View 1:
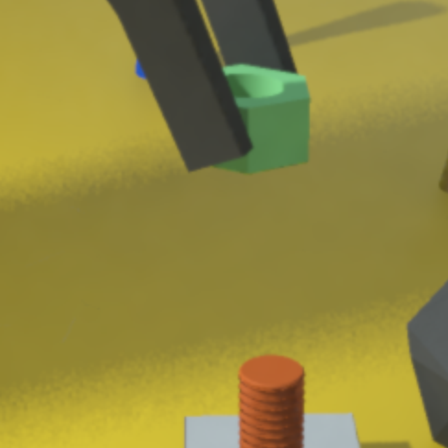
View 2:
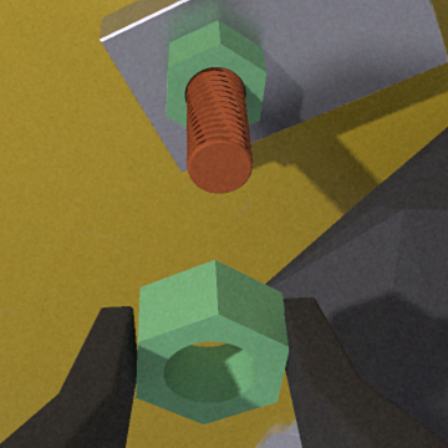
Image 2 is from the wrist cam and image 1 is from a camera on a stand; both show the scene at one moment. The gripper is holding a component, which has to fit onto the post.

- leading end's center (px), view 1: (245, 150)
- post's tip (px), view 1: (271, 369)
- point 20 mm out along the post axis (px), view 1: (272, 264)
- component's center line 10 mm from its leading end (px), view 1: (245, 86)
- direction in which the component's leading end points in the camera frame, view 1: [-0.05, 0.83, 0.56]
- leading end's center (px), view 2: (208, 317)
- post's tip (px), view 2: (220, 168)
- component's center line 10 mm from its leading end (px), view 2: (210, 372)
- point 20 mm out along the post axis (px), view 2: (225, 242)
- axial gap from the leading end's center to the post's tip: 40.1 mm
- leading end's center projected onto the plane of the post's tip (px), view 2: (201, 152)
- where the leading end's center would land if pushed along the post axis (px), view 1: (246, 373)
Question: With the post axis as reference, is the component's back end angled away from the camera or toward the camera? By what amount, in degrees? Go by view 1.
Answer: 0 degrees
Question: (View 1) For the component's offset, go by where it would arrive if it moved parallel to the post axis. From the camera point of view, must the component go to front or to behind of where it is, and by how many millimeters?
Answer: To behind, 1.7 mm
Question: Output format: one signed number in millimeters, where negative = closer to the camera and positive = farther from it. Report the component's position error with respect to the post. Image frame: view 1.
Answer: -1.7
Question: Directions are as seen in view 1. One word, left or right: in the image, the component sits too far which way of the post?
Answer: left
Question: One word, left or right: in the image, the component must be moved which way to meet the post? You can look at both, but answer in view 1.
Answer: right
